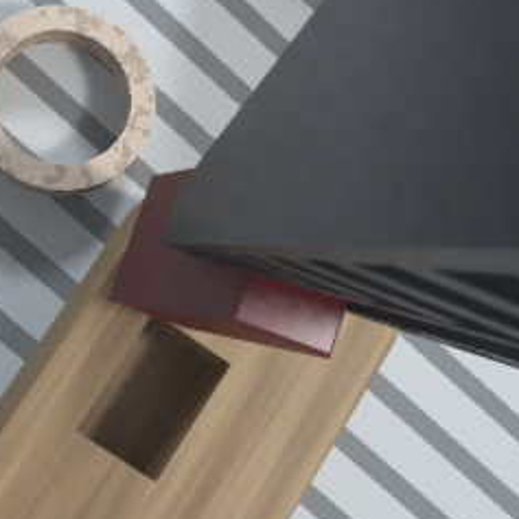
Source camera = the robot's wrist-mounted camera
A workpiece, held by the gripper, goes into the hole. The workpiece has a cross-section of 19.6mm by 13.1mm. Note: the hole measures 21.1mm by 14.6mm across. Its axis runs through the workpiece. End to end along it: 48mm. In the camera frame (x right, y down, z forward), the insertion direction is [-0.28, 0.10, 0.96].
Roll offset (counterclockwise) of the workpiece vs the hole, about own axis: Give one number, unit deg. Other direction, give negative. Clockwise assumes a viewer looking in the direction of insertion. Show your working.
Across its tip, its midline runs from (148, 310) to (188, 195)
Matched to the hole, that would run from (134, 303) to (201, 203)
So it's rolled about 15° counterclockwise
So: 15
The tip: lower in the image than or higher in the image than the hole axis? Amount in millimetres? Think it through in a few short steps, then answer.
Tip at (168, 252), hole at (154, 396)
Gap along the axis ≈ 4.1 mm
Pushed straight in, it lands at (163, 255)
Its miss has a component of 141.6 px up in the image
Scale that way ≈ 6.57 px/mm
Offset = 141.6 / 6.57 = 21.6 mm
So: Higher, 21.6 mm
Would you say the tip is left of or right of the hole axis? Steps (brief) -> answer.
Tip at (168, 252), hole at (154, 396)
Gap along the axis ≈ 4.1 mm
Pushed straight in, it lands at (163, 255)
Its miss has a component of 7.2 px right
Scale that way ≈ 6.48 px/mm
Offset = 7.2 / 6.48 = 1.1 mm
So: Right
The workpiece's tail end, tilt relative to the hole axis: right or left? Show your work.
Tip at (168, 252)
10 mm back along its center line: (191, 253)
If it were straight, that would be at (182, 246)
The difference has a component of 9.5 px right
At about 6.95 px/mm, that's 9.5 / 6.95 = 1.4 mm
Its tail end leans asin(1.4 / 10) = 8° that way, so its tip points left
So: Right
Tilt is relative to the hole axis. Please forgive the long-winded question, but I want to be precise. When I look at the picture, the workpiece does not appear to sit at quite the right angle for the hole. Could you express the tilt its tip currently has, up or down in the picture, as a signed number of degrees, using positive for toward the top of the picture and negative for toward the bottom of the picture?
+5°
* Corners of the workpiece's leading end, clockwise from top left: (153, 181), (222, 209), (183, 322), (112, 297)
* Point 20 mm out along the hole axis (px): (181, 402)
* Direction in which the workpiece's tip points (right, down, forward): [-0.40, 0.00, 0.91]
